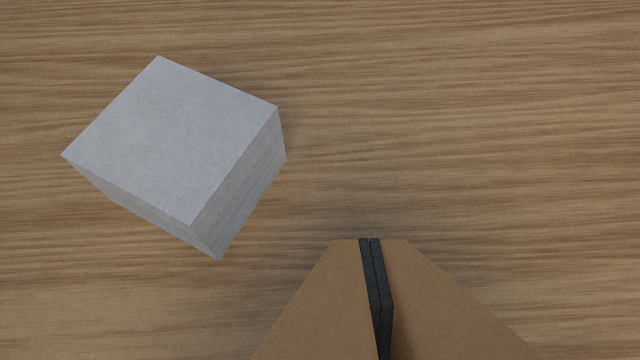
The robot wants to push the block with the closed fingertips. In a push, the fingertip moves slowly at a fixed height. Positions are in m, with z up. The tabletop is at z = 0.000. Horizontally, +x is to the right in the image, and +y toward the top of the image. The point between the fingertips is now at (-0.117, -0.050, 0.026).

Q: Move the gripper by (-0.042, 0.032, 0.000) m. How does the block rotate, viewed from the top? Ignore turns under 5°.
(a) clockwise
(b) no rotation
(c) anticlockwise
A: b

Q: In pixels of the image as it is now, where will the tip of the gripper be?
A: (213, 157)
